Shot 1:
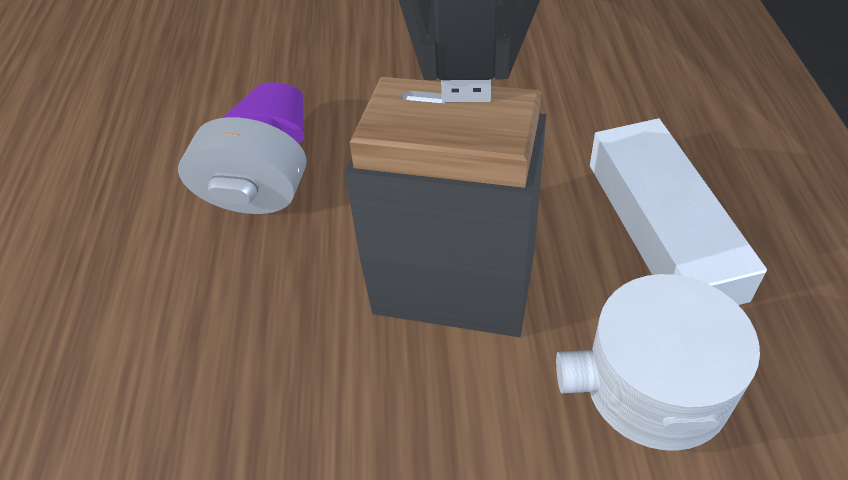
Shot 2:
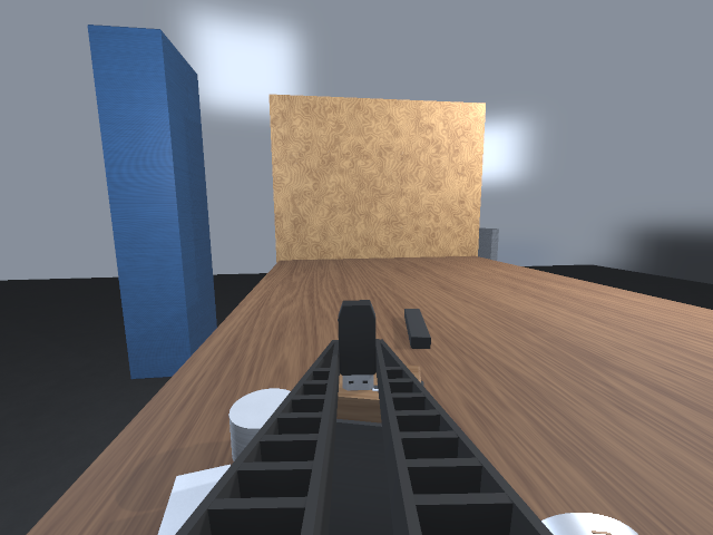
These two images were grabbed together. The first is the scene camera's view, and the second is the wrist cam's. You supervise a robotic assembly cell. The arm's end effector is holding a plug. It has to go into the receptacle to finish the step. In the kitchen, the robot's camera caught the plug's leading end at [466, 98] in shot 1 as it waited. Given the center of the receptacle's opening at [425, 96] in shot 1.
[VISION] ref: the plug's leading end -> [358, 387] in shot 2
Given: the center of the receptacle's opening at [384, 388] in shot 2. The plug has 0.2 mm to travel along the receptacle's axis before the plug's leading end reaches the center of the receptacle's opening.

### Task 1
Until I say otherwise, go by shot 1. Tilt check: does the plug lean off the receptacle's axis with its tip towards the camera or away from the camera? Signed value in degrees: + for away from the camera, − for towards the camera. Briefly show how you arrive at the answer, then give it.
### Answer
Tip at [466, 98]
20 mm back along its center line: [465, 36]
If it were straight, that would be at [465, 36]
The difference has a component of 0.0 px away from the camera
At about 1.94 px/mm, that's 0.0 / 1.94 = 0.0 mm
Its back end leans asin(0.0 / 20) = 0° that way
=> 0
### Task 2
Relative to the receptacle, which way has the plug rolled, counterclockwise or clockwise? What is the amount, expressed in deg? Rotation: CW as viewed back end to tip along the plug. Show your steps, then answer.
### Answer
Across its tip, its midline runs from [442, 98] to [490, 97]
Matched to the receptacle, that would run from [442, 96] to [490, 100]
So it's rolled about 10° counterclockwise
=> Counterclockwise, 10°
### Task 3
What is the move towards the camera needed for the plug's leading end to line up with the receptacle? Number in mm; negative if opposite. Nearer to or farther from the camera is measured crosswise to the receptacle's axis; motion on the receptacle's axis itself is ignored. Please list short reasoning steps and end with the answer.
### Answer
Shot 1: tip at [466, 98], receptacle at [425, 96]
Shot 2: tip at [358, 387], receptacle at [384, 388]
Let g be the gap along the axis, d the offset away from shot 1's camera, and s the offset to the right in shot 1
s ≈ 11.9 mm
In shot 1 it looks -1.1 mm out along the axis: 0.82 g + 0.57 d - 0.02 s = -1.1
In shot 2 it looks 0.1 mm out along the axis: 0.83 g - 0.55 d - 0.09 s = 0.1
Solving: g = 0.2 mm, d = -1.8 mm
=> -1.8
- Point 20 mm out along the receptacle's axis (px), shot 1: [421, 35]
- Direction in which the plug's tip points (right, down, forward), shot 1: [0.06, 0.69, 0.72]
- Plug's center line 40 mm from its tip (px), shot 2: [356, 303]
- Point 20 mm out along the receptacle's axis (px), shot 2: [385, 348]
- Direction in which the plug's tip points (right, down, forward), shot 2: [0.02, 0.97, 0.22]
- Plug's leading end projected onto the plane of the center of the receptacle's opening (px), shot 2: [358, 387]
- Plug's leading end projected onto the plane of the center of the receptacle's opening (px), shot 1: [466, 98]
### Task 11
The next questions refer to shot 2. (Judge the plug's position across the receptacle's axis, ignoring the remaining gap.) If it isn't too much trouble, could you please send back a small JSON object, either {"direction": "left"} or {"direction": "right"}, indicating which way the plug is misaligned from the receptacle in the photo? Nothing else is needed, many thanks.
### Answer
{"direction": "left"}
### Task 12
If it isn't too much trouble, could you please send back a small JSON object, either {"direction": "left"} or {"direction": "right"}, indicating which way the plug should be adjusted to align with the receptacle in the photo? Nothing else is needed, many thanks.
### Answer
{"direction": "right"}
